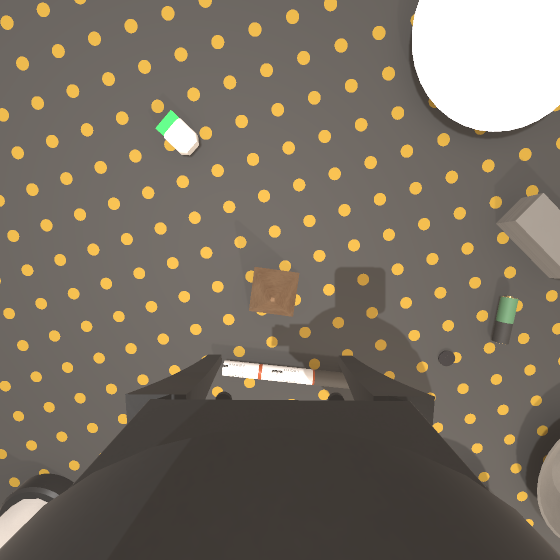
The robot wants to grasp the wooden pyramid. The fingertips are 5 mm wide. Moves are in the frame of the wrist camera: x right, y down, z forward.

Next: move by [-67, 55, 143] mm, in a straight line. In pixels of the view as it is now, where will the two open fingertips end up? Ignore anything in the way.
[191, 366] and [246, 367]

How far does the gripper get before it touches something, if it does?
About 160 mm

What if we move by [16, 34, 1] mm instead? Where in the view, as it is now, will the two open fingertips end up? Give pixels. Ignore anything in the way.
[253, 422] and [368, 422]

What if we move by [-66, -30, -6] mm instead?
[86, 302] and [208, 303]
